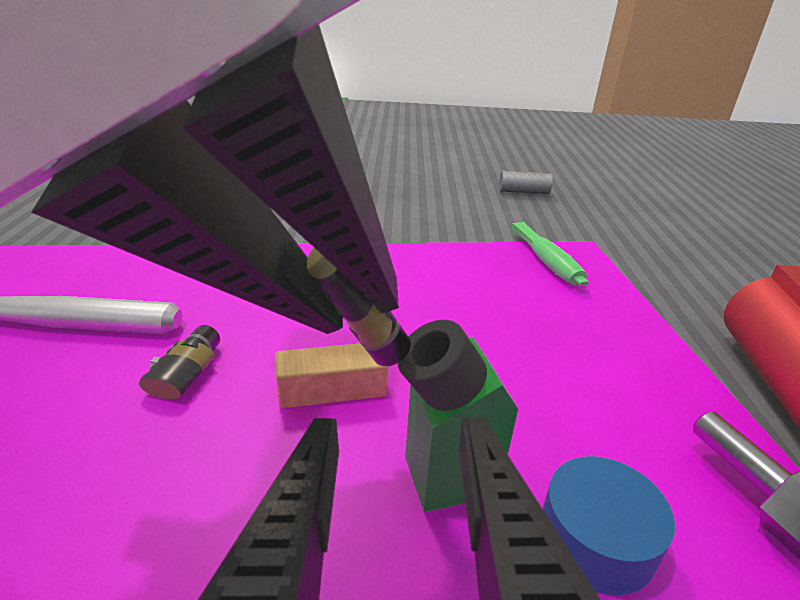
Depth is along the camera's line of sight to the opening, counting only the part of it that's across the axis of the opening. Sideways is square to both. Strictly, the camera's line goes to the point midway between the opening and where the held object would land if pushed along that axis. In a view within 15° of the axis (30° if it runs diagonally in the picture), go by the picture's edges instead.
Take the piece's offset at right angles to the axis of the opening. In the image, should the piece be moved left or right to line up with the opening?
Right
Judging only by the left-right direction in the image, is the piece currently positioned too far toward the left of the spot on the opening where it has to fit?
Yes
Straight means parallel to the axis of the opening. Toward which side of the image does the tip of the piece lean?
Left
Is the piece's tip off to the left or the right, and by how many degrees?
The left, 3°
